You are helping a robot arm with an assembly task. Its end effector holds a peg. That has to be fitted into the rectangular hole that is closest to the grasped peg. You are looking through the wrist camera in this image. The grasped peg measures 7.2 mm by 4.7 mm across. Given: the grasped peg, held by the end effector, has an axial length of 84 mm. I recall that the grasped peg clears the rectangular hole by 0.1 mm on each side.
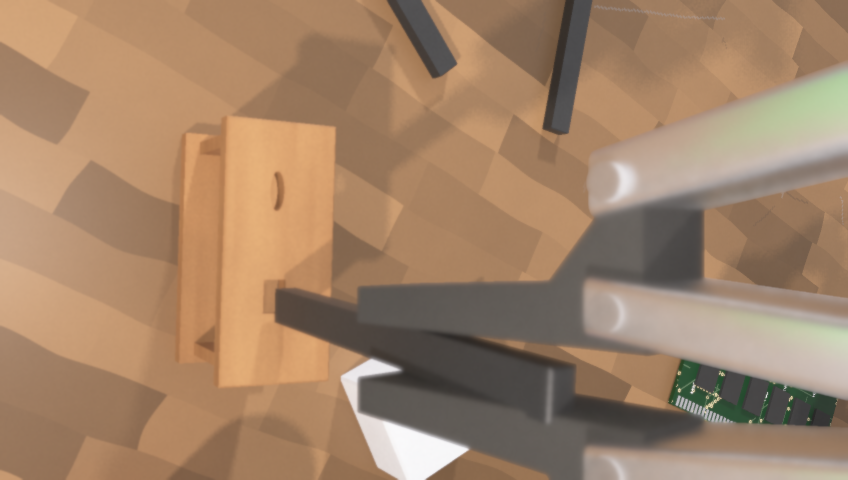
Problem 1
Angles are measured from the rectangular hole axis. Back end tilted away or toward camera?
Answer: away
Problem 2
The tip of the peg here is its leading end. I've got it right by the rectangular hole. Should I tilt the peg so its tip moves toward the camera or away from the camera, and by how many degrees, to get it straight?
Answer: Tip away from the camera, 5°
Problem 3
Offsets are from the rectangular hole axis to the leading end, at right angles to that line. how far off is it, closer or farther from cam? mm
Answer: farther, 2 mm
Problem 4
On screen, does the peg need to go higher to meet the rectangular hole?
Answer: Yes
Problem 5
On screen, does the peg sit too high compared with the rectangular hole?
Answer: No
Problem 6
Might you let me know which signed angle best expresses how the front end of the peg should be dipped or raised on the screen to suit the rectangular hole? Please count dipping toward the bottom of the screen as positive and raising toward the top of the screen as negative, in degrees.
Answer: +2°
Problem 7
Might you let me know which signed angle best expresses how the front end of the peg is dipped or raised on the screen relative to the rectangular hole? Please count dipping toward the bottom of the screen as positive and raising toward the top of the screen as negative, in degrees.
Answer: -2°
